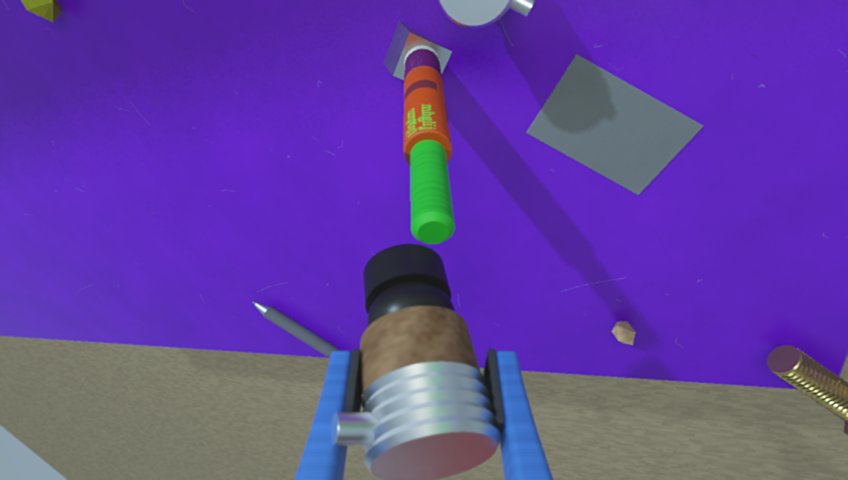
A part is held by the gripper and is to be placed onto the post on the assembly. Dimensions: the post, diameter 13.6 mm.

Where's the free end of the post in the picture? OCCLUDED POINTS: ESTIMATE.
(433, 232)
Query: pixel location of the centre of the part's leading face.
(403, 272)
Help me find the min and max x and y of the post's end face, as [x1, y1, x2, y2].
[417, 221, 448, 244]
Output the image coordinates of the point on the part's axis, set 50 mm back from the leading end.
(430, 433)
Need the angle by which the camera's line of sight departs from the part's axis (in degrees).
49°
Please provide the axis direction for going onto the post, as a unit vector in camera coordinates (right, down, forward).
[-0.03, -0.69, 0.72]
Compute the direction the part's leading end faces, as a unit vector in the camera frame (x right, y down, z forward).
[-0.16, -0.69, 0.71]
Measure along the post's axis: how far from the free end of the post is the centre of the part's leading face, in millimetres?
5.6 mm
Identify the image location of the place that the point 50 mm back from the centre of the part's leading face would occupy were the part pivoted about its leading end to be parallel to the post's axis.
(402, 435)
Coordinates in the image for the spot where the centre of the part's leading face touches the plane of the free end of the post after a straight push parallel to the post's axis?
(403, 259)
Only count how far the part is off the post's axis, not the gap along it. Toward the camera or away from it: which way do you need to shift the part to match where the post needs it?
Toward
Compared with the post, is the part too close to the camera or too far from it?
Too far
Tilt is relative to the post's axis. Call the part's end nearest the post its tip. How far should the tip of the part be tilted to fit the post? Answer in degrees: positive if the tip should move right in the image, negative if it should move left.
+7°
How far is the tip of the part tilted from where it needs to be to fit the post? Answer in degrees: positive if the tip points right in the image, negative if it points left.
-7°
